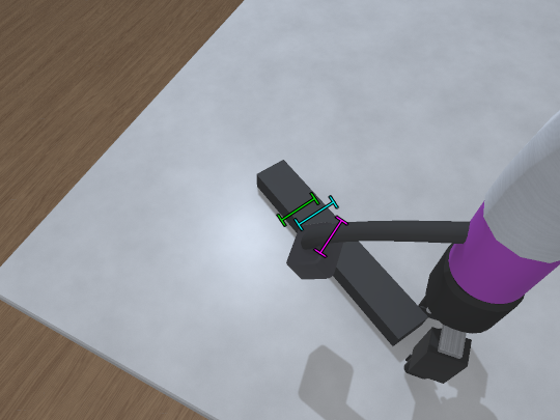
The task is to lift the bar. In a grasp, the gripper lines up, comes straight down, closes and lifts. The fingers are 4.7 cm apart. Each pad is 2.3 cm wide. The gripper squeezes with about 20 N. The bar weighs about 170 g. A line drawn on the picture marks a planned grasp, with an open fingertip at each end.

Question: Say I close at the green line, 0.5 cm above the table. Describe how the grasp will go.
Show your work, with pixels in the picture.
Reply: Open fingertips: (281, 220) and (314, 198)
Way in: clear.
The fingers overlap it by 1.7 cm from their tips.
Width at the pads: 3.7 cm
Once gripped, the pads press on it head-on.
Weight: about 170 g
Center of mass: (333, 244), 6.0 cm horizontally from the middle of where it's gripped
The pads can hold that.
Answer: It's held firmly, and lifts cleanly.
